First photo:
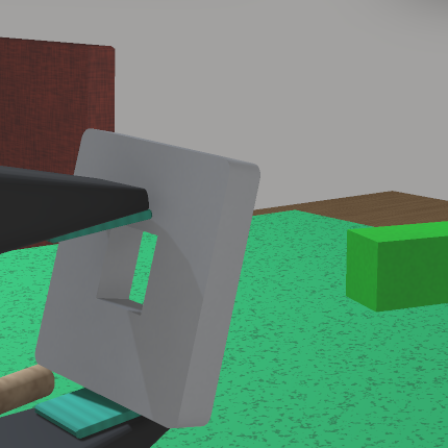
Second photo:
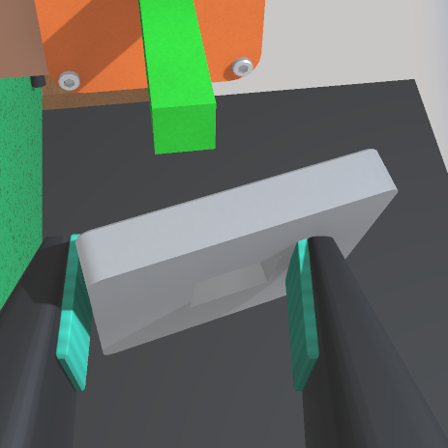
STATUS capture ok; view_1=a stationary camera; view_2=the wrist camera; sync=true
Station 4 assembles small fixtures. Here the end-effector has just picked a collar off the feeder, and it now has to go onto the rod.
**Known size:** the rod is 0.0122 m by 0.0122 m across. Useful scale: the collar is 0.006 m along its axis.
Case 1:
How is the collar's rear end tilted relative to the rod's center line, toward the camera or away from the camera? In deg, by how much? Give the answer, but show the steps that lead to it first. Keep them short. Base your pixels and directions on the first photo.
If it were straight, the collar would be seen about 74° from end-on
It's seen about 54° from end-on
Its rear end leans 74 - 54 = 20° toward the camera, so its leading end points away from the camera
Answer: toward, 20 deg
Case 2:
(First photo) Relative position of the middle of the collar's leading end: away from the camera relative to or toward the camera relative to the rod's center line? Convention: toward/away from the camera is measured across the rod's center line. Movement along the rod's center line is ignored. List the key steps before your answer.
The first photo: leading end at (158, 269), rod at (361, 269)
The second photo: leading end at (219, 242), rod at (184, 129)
Let g be the gap along the axis, d the offset away from the first photo's camera, and s the offset downward in the first photo
s ≈ -3.5 mm
In the first photo it looks 33.2 mm out along the axis: 0.9 g + 0.44 d = 33.2
In the second photo it looks 17.7 mm out along the axis: 0.69 g - 0.72 d + 0.11 s = 17.7
Solving: g = 33.5 mm, d = 7.0 mm
Answer: away
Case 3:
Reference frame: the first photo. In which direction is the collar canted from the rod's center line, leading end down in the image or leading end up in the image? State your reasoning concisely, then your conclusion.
Leading end at (158, 269)
10 mm back along its center line: (106, 266)
If it were straight, that would be at (96, 275)
The difference has a component of 8.0 px up in the image
At about 6.32 px/mm, that's 8.0 / 6.32 = 1.3 mm
Its rear end leans asin(1.3 / 10) = 7° that way, so its leading end points down in the image
Answer: down
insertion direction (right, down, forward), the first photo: [0.85, -0.01, 0.53]
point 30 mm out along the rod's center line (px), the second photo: (205, 255)
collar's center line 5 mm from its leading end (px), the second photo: (231, 274)
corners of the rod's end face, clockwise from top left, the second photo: (152, 108), (216, 103), (215, 148), (154, 154)
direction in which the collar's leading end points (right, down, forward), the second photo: [-0.33, -0.82, 0.47]
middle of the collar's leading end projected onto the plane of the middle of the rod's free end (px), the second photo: (192, 99)
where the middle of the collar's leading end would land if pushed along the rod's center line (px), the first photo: (343, 251)
